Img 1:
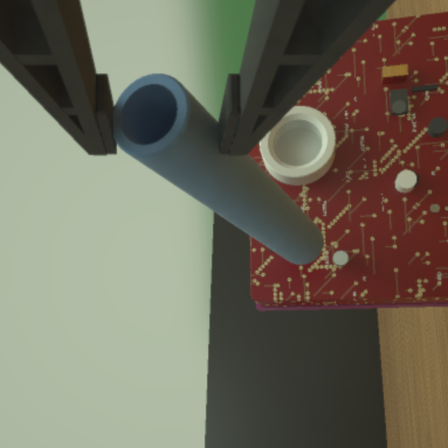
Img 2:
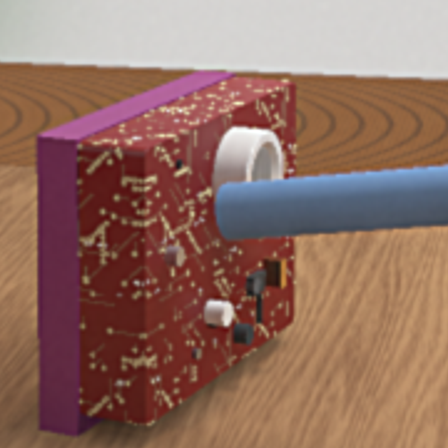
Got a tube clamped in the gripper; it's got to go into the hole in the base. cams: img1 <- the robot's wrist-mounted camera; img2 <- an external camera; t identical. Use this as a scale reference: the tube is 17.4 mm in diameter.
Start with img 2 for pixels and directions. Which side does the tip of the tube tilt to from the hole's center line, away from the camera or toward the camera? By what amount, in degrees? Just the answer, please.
2° away

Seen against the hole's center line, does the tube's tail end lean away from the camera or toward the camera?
Toward

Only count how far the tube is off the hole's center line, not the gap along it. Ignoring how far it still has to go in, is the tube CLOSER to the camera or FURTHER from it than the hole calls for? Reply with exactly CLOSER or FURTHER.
CLOSER

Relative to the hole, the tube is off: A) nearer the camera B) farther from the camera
A

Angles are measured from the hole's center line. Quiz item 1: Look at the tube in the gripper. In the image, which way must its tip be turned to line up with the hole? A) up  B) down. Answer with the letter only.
A

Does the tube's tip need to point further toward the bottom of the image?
No

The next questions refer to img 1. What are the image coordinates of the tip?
[301, 242]

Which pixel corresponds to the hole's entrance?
[297, 141]

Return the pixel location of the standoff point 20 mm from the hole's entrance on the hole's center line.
[294, 122]

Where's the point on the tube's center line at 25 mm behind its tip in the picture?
[285, 229]

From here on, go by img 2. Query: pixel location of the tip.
[227, 212]

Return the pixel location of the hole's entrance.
[265, 177]

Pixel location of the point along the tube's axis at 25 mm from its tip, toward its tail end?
[302, 206]

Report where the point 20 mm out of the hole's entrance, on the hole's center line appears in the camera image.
[322, 184]

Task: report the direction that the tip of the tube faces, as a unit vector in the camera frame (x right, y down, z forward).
[-0.88, 0.12, 0.46]

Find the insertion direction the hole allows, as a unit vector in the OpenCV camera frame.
[-0.89, -0.06, 0.45]

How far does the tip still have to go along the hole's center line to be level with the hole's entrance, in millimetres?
6.3 mm

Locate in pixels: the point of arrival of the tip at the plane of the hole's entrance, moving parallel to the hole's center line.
[209, 209]

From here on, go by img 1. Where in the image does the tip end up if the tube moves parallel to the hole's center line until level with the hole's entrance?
[302, 245]

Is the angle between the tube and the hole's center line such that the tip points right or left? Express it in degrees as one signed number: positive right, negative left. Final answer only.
10

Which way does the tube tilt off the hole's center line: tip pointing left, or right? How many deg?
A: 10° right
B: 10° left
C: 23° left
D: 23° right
A
